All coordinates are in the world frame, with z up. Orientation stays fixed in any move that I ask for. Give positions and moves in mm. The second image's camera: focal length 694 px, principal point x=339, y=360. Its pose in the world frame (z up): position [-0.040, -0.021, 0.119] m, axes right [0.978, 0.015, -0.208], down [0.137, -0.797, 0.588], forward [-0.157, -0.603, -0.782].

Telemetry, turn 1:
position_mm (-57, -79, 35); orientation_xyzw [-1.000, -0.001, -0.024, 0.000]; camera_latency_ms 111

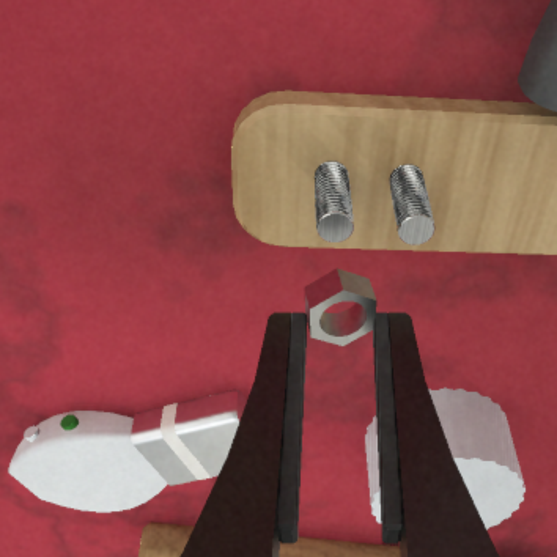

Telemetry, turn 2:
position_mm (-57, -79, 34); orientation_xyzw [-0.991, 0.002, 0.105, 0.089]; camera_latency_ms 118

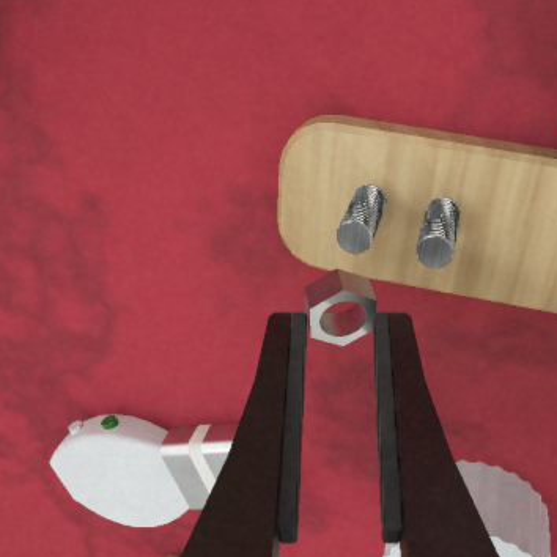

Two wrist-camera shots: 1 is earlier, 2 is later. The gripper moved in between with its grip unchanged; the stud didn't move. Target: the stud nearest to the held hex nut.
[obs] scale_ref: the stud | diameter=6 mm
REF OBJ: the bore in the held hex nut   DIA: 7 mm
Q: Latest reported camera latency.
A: 118 ms
